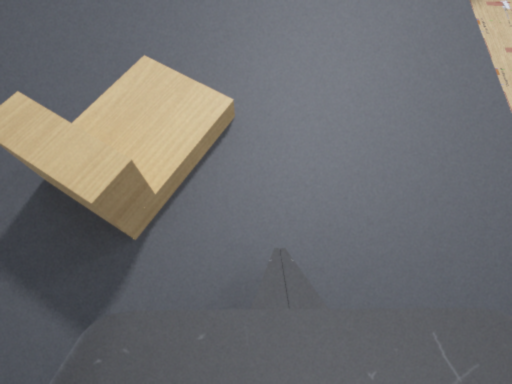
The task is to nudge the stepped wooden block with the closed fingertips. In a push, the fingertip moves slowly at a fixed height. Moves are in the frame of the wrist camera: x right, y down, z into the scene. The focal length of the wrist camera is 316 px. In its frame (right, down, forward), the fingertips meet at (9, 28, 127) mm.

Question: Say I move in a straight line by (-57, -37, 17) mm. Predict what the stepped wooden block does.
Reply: It slides along with almost no turn.
